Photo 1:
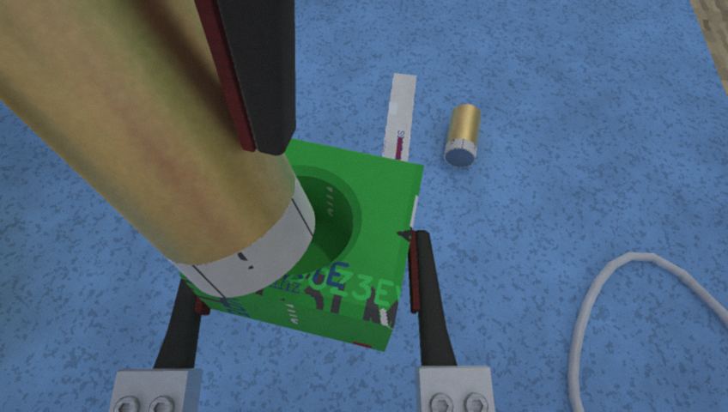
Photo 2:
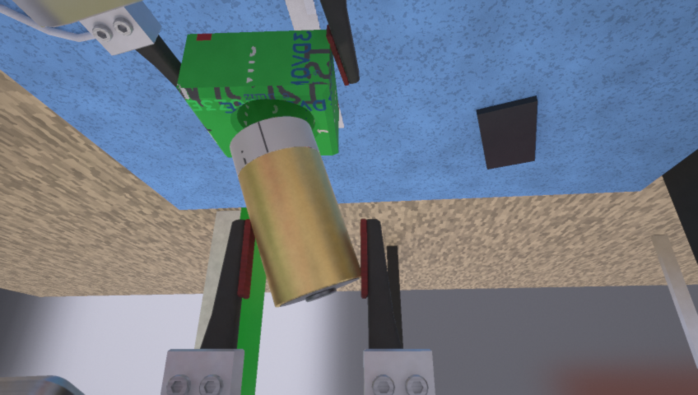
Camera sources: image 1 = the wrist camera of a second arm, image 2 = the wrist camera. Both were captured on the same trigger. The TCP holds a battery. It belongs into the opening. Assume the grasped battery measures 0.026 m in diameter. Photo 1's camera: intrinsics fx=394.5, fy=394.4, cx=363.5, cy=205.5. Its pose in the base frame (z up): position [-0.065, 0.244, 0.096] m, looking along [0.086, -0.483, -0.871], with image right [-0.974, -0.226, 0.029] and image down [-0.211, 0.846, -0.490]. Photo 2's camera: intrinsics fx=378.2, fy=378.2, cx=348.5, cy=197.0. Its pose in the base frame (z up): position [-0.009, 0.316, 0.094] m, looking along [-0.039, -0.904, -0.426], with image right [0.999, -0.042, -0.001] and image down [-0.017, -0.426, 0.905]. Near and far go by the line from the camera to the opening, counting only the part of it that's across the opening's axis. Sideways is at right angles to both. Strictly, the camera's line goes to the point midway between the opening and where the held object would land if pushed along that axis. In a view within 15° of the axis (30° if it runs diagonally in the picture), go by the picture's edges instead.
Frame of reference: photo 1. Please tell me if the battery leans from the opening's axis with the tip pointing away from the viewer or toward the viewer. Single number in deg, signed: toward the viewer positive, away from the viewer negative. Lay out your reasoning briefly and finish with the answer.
Tip at (252, 238)
30 mm back along its center line: (155, 108)
If it were straight, that would be at (207, 129)
The difference has a component of 42.0 px away from the viewer
At about 5.17 px/mm, that's 42.0 / 5.17 = 8.1 mm
Its rear end leans asin(8.1 / 30) = 16° that way, so its tip points toward the viewer
Final answer: 16

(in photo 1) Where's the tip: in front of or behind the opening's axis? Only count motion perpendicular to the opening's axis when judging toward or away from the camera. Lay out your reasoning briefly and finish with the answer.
Photo 1: tip at (252, 238), opening at (295, 217)
Photo 2: tip at (271, 138), opening at (276, 125)
Let g be the gap along the axis, d the offset away from photo 1's camera, and s the offset to the right in photo 1
s ≈ -10.0 mm
In photo 1 it looks -2.4 mm out along the axis: 0.53 g + 0.85 d + 0.08 s = -2.4
In photo 2 it looks 4.2 mm out along the axis: 0.85 g + 0.35 d + 0.39 s = 4.2
Solving: g = 13.9 mm, d = -10.5 mm
Final answer: in front

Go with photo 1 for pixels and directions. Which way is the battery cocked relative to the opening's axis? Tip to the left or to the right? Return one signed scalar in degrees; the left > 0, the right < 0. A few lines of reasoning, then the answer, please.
Tip at (252, 238)
30 mm back along its center line: (155, 108)
If it were straight, that would be at (207, 129)
The difference has a component of 50.1 px to the left
At about 7.89 px/mm, that's 50.1 / 7.89 = 6.3 mm
Its rear end leans asin(6.3 / 30) = 12° that way, so its tip points to the right
Final answer: -12
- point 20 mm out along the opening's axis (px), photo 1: (285, 165)
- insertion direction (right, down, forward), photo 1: [-0.04, 0.54, 0.84]
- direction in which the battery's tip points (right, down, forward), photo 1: [0.25, 0.67, 0.70]
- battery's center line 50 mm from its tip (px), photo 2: (320, 292)
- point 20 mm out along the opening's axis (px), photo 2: (272, 175)
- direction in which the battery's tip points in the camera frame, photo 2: [-0.33, -0.91, 0.26]
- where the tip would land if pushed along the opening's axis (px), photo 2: (274, 102)
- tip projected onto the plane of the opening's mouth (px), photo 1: (264, 267)

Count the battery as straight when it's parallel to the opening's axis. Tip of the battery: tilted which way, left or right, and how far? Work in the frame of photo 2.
20° to the left

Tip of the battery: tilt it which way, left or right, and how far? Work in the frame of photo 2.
20° to the right
